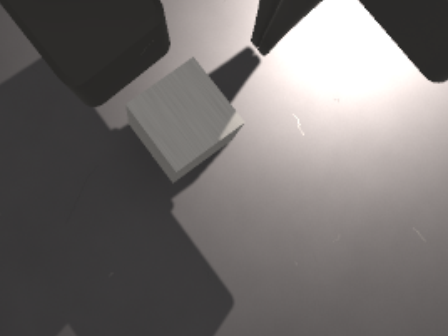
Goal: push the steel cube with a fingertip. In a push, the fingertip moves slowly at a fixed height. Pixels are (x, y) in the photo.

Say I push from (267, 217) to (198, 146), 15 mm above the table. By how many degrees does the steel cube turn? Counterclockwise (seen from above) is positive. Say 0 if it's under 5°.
0
